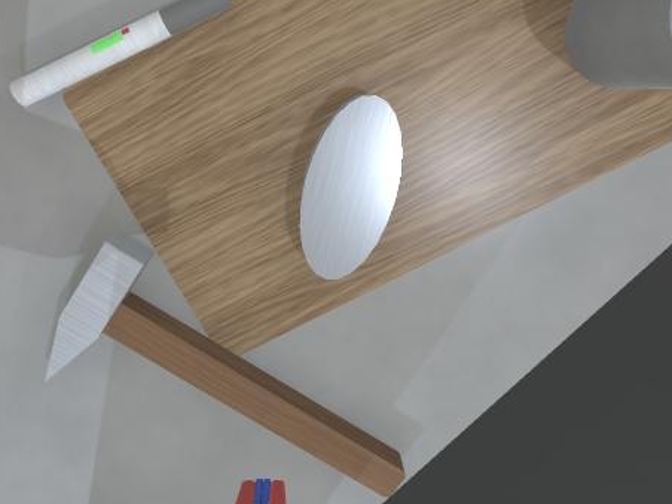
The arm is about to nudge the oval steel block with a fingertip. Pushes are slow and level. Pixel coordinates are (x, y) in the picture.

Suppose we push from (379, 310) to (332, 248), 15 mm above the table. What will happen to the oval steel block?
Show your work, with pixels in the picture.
In the picture, it goes mostly up.
The center of mass is at (348, 186).
The push's line passes left of the center of mass.
Pushing up, left of the center of mass, turns it clockwise.
Answer: It slides, and turns clockwise by about 15° (seen from above).
